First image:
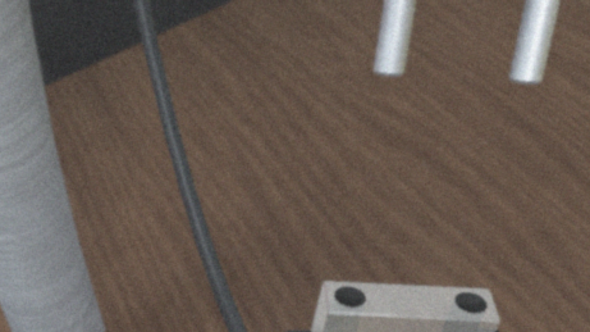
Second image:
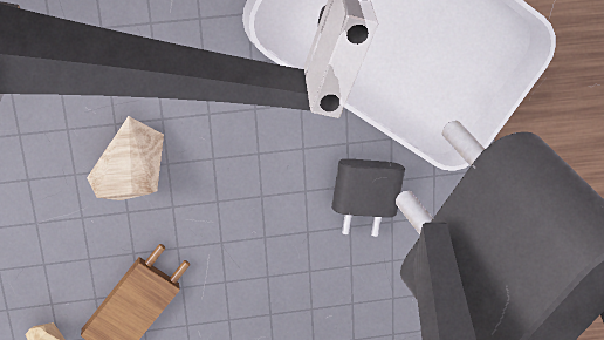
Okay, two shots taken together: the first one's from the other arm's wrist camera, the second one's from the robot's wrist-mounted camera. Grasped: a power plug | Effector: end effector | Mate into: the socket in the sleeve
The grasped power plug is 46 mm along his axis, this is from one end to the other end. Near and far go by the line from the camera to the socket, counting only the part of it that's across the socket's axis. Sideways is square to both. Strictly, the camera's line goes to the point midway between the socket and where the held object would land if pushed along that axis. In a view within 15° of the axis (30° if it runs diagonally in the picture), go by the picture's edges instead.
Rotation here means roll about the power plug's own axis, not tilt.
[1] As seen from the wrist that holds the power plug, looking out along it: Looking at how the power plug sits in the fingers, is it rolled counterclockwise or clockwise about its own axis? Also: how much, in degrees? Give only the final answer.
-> clockwise, 27°
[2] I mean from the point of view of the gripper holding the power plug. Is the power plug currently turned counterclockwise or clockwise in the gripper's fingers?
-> clockwise
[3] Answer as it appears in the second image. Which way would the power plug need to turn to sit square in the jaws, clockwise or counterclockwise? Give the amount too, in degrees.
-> counterclockwise, 27°
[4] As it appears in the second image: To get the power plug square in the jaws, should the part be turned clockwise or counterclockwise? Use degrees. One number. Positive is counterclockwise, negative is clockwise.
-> +27
